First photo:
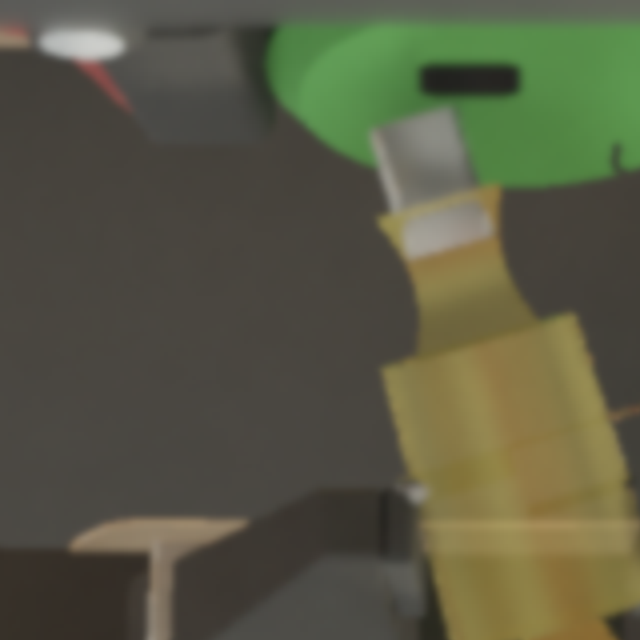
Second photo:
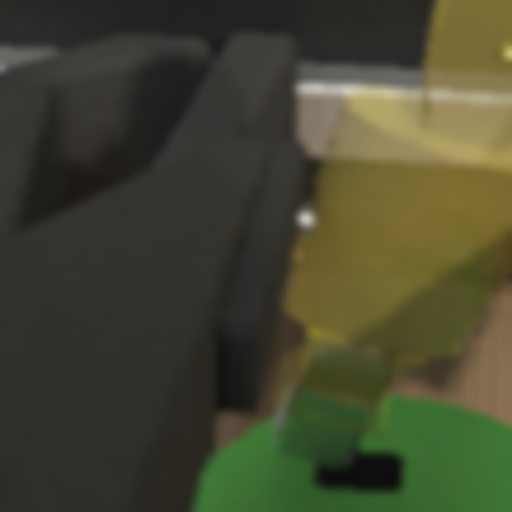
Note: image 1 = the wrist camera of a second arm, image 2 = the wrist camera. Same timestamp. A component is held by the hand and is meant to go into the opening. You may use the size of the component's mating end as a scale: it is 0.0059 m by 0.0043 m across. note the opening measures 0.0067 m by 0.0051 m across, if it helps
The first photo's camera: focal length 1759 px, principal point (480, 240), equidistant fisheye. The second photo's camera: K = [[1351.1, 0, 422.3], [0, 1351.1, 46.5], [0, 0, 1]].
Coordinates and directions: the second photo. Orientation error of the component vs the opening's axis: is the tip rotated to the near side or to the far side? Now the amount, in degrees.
far side, 24°

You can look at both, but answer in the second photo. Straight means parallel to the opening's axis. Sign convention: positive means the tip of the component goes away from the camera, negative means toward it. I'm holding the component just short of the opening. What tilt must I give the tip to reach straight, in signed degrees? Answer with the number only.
-24

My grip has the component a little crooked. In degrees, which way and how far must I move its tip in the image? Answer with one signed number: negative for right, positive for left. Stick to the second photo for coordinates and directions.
-15°

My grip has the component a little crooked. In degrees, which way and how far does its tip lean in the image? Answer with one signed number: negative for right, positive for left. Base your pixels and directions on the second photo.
15°

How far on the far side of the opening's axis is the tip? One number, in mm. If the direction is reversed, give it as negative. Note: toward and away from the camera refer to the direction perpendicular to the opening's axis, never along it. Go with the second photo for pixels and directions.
0
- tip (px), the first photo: (413, 118)
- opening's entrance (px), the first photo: (469, 80)
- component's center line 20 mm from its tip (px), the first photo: (500, 417)
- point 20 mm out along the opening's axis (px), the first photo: (469, 378)
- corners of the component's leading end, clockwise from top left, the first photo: (368, 129), (459, 103), (457, 107), (369, 132)
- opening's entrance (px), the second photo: (359, 470)
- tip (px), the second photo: (312, 436)
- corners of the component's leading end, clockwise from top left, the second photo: (278, 402), (354, 422), (346, 472), (268, 452)
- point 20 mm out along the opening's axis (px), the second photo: (368, 227)
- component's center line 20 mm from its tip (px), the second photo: (392, 276)
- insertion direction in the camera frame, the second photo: [-0.05, 0.95, 0.32]
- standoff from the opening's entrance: 3 mm
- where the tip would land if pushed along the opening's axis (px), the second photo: (311, 467)
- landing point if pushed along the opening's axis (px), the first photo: (414, 80)
